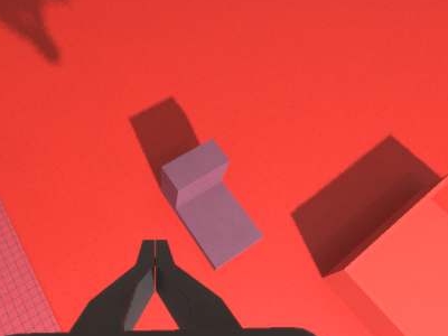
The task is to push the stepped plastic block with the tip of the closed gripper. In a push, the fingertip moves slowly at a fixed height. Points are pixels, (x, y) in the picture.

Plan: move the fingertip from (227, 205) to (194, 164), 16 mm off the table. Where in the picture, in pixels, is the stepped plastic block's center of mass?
(201, 192)

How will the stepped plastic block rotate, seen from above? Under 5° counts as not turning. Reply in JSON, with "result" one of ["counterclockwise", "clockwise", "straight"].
{"result": "counterclockwise"}
